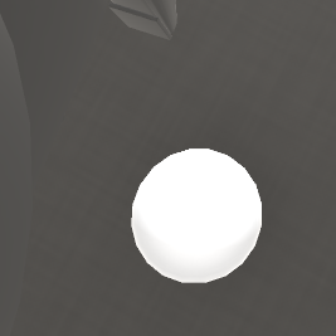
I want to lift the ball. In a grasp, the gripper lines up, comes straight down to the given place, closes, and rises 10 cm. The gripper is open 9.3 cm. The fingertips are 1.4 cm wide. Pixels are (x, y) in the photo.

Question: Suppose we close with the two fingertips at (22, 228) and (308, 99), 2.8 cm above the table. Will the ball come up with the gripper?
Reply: No.
